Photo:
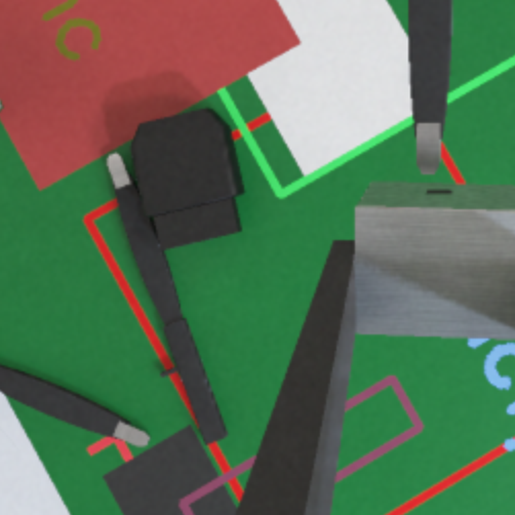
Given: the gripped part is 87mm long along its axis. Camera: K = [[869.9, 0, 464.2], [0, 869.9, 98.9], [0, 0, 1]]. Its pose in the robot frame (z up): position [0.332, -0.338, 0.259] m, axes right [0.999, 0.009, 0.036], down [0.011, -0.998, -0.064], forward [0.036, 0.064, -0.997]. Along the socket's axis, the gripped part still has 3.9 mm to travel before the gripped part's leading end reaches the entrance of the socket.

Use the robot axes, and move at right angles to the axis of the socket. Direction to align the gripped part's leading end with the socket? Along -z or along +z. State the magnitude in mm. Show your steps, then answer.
Move right ≈ 2.1 mm, along [1.00, 0.00, 0.00]
Move to the far side ≈ 1.2 mm, along [0.00, 0.23, -0.97]
z: 2.1 × 0.0 + 1.2 × -0.97 = -1.2 mm
Answer: -z, 1.2 mm
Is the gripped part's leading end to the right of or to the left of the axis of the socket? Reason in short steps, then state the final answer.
Tip at [428, 173], socket at [439, 191]
Gap along the axis ≈ 3.9 mm
Pushed straight in, it lands at [428, 193]
Its miss has a component of 11.1 px left
Scale that way ≈ 5.31 px/mm
Offset = 11.1 / 5.31 = 2.1 mm
Answer: Left
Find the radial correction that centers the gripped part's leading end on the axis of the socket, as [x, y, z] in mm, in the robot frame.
[2.1, 0.3, -1.2]
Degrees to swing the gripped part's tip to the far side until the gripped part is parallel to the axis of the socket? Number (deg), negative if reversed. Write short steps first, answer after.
If it were straight, the gripped part would be seen about 76° from end-on
It's seen about 77° from end-on
Its rear end leans 77 - 76 = 1° to the far side, so its tip points to the near side
Answer: 1
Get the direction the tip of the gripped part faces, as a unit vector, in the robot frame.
[0.00, -0.98, -0.20]
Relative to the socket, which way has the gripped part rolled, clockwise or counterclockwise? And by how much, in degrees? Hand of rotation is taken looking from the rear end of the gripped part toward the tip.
Can't tell exactly from this view: somewhere between 19° clockwise and 23° counterclockwise. I'd look again from closer, or from another side.
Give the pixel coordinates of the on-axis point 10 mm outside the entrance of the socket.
[440, 140]
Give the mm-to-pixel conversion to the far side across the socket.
1.4
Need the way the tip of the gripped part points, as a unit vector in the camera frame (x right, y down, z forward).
[-0.02, 0.99, 0.14]
